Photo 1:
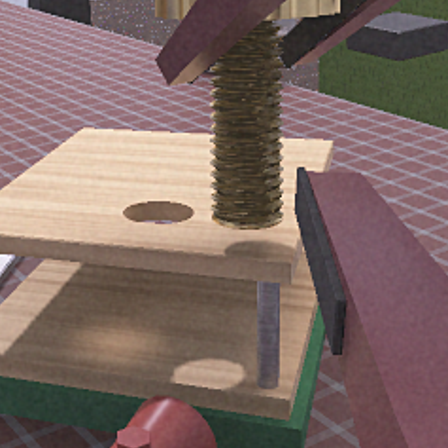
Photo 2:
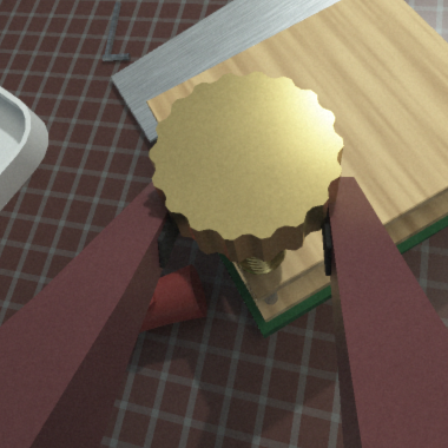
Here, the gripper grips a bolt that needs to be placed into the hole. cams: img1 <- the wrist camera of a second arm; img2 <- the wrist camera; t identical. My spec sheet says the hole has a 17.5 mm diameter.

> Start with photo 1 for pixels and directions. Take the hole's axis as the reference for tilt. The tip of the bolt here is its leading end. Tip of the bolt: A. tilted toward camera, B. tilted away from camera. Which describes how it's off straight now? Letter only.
A

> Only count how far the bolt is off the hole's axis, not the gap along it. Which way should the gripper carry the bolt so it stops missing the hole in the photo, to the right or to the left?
It should carry it to the left.

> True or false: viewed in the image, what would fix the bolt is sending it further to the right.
False

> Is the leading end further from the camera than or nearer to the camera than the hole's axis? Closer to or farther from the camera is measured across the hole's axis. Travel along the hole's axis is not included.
Nearer
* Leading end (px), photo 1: (246, 219)
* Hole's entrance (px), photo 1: (158, 212)
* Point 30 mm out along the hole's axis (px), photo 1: (156, 92)
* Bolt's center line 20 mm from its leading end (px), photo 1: (246, 130)
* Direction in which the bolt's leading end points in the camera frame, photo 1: [0.04, 0.99, 0.17]
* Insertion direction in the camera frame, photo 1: [0.05, 0.97, 0.22]
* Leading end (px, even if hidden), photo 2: (259, 248)
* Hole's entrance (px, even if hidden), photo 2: (267, 166)
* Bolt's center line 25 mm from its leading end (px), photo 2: (254, 214)
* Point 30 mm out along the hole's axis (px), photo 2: (259, 118)
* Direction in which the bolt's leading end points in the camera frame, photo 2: [0.11, 0.52, 0.85]
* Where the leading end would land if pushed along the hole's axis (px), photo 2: (261, 254)
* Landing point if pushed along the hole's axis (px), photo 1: (246, 244)
